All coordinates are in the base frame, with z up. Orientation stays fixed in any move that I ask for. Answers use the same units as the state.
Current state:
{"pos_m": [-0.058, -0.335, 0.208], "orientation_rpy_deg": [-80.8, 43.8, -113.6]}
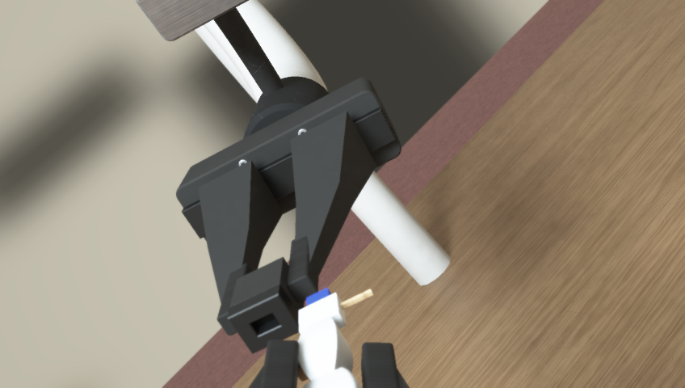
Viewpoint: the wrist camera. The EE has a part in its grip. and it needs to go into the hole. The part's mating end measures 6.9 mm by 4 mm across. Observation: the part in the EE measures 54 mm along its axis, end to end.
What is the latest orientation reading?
[-80.8, 43.8, -113.6]
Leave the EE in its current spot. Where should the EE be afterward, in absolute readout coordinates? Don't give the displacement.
[-0.058, -0.335, 0.208]
